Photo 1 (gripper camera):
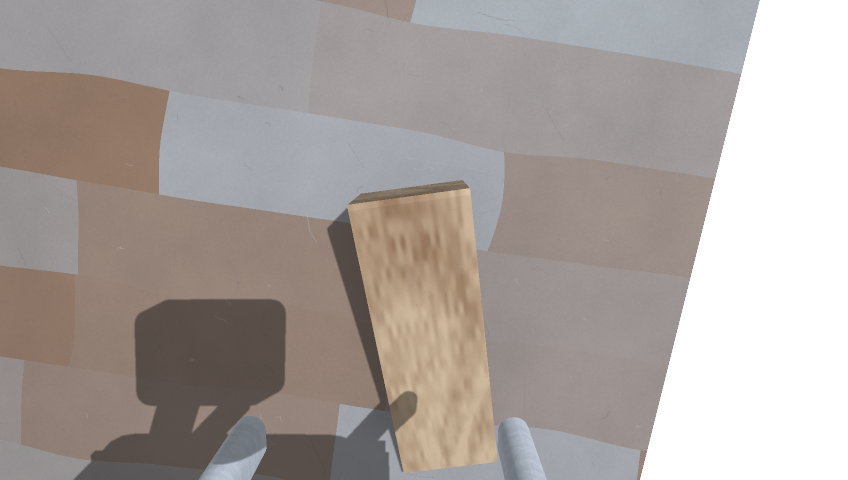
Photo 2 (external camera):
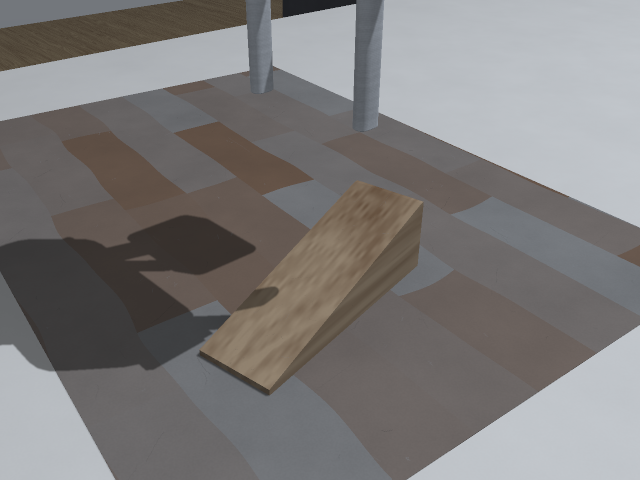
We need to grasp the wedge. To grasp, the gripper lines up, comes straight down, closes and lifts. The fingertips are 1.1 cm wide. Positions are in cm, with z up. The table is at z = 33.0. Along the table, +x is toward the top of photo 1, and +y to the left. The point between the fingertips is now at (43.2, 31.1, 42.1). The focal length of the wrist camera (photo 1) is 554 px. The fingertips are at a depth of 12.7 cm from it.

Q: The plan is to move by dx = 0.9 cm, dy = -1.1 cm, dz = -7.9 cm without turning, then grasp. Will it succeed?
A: Yes

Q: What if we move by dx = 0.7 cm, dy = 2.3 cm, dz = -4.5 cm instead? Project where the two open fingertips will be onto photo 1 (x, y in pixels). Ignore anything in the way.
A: (230, 338) and (403, 338)
